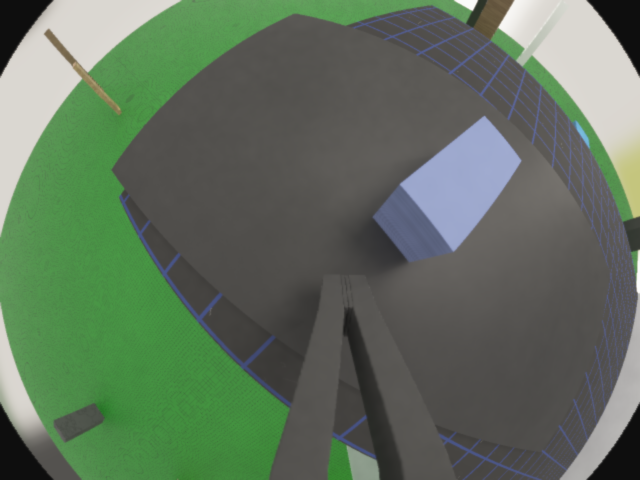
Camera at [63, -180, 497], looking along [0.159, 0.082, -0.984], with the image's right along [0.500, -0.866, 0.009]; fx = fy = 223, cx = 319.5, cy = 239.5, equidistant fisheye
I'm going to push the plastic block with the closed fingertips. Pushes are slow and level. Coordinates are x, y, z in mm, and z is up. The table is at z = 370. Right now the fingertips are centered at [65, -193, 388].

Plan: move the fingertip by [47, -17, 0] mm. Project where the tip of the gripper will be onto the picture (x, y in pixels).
[411, 227]

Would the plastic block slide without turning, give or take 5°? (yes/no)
yes
